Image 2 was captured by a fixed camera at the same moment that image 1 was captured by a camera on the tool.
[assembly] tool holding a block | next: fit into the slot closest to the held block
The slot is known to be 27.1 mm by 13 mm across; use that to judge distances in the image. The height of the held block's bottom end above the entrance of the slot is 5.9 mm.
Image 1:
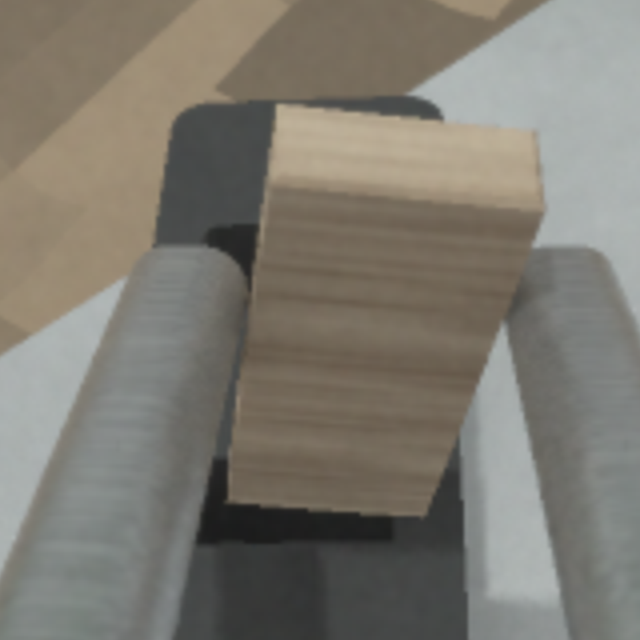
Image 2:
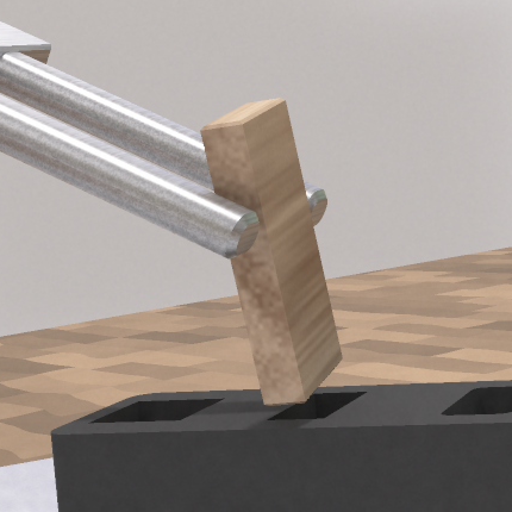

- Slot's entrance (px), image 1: [284, 501]
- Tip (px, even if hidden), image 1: [326, 478]
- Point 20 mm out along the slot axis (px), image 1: [267, 413]
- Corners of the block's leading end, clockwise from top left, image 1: [236, 442], [416, 457], [417, 514], [232, 499]
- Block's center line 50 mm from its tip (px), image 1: [392, 224]
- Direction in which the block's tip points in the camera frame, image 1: [-0.15, 0.74, 0.66]
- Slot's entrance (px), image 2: [318, 405]
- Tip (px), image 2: [305, 383]
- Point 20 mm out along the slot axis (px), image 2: [310, 314]
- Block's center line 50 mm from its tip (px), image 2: [254, 158]
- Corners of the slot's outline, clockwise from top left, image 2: [266, 420], [314, 393], [368, 391], [323, 418]
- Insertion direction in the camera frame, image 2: [0.09, 1.00, 0.02]
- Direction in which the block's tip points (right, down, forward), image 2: [0.19, 0.96, 0.19]
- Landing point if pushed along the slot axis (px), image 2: [307, 411]
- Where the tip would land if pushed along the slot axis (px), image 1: [330, 502]

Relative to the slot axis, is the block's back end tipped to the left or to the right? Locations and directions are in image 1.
Right

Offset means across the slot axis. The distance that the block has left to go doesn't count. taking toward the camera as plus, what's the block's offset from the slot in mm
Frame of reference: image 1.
+1 mm

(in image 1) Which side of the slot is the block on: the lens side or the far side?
the lens side

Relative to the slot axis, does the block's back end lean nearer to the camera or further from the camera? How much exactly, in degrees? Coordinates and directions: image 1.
Nearer, 4.9 degrees

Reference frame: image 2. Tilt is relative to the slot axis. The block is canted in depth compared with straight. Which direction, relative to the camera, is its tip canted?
Away from the camera
